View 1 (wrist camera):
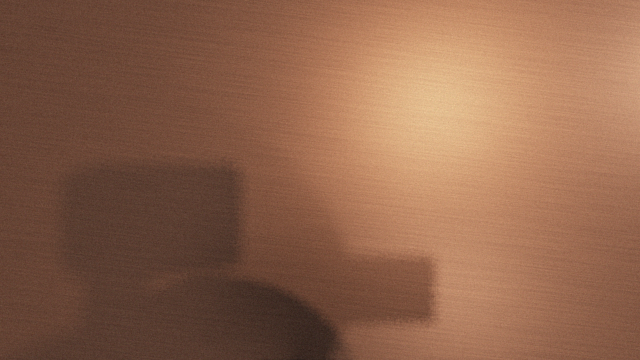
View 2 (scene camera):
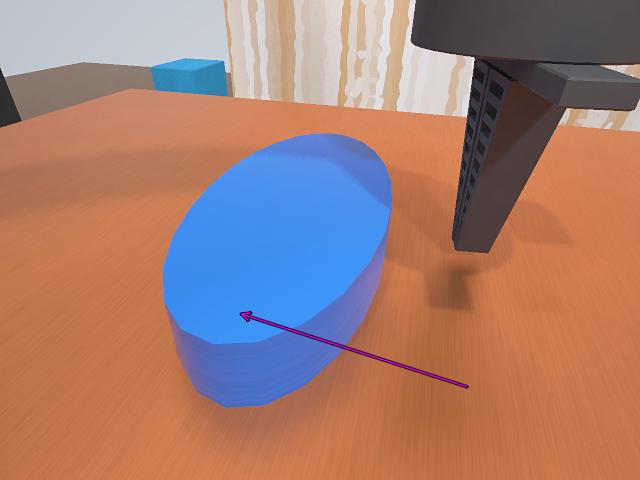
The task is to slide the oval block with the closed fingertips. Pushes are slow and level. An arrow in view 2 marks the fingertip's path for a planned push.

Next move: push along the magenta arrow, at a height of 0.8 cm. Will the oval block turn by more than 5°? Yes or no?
Yes
